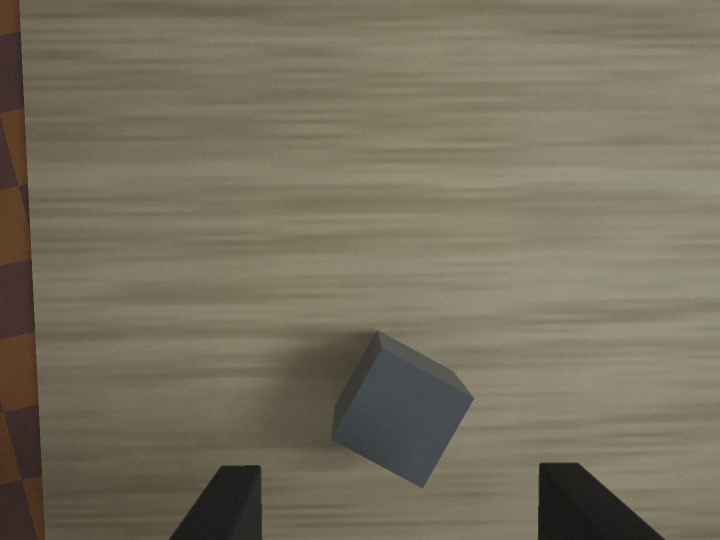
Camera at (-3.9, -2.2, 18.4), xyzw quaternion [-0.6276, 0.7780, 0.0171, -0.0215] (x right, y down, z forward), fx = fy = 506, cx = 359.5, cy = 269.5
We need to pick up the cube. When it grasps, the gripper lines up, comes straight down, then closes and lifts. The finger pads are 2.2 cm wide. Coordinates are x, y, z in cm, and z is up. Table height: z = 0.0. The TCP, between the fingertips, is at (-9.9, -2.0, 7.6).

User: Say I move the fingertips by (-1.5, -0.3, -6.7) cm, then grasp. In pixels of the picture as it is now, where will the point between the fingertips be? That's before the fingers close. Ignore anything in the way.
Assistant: (399, 450)

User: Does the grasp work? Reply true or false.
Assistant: false

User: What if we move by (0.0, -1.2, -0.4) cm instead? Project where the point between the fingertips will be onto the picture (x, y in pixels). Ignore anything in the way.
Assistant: (448, 493)

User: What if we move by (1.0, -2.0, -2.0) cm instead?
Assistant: (461, 419)

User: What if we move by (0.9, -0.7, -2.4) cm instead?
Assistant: (409, 429)

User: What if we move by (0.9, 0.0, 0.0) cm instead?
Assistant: (391, 472)
